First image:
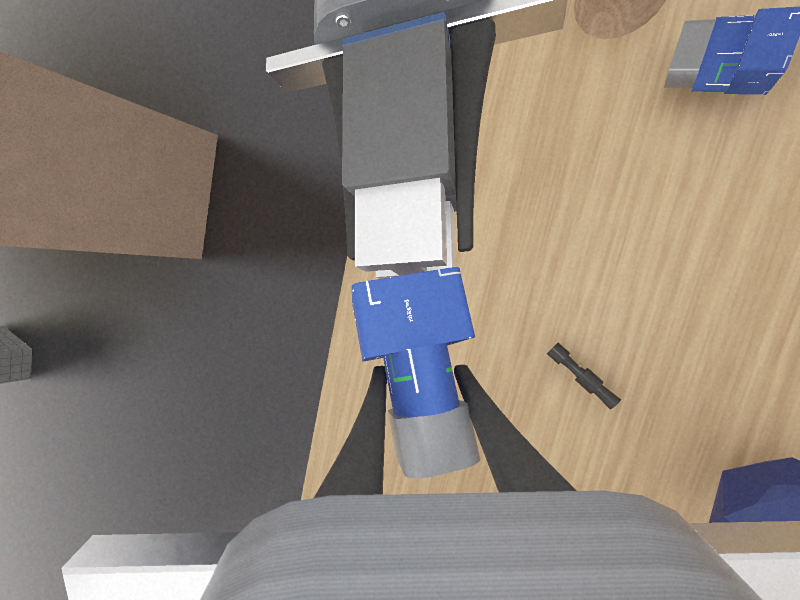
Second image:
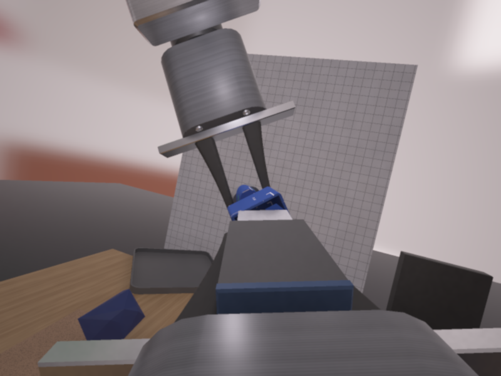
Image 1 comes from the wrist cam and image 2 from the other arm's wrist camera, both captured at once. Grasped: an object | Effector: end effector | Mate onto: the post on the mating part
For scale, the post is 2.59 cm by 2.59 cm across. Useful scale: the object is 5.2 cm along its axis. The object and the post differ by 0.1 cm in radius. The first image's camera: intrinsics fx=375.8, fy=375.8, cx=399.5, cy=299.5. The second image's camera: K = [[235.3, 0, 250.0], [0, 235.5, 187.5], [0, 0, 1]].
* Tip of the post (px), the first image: [409, 271]
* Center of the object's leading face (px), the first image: [400, 286]
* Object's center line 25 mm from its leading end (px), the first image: [416, 366]
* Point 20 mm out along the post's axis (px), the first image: [410, 335]
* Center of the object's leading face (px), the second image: [266, 227]
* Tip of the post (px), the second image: [262, 233]
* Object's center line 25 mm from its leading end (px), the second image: [256, 214]
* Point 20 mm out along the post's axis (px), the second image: [260, 220]
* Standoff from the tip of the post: 4.9 mm
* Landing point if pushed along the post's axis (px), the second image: [267, 230]
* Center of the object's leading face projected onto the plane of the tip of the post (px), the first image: [400, 271]

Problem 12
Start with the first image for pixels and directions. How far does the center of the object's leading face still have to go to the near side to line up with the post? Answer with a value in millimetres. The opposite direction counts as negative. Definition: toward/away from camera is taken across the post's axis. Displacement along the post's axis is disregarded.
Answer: -0.5

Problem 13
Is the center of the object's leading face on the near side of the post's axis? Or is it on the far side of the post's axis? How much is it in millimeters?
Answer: 0.5 mm to the near side

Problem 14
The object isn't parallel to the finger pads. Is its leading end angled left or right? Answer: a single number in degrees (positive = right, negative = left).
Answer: -10

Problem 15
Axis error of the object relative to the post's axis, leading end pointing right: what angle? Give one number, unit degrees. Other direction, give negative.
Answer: -10

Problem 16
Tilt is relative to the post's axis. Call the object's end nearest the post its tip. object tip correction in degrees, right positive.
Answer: 10

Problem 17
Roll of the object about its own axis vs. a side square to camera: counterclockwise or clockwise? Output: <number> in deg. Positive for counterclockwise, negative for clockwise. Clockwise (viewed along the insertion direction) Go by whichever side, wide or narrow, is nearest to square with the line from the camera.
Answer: -9

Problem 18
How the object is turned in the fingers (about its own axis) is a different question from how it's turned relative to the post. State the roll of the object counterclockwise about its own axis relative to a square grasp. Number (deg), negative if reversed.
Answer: -6

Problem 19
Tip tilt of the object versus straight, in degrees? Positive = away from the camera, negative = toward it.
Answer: +2°

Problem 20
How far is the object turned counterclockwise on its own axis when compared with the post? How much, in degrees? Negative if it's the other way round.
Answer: -24
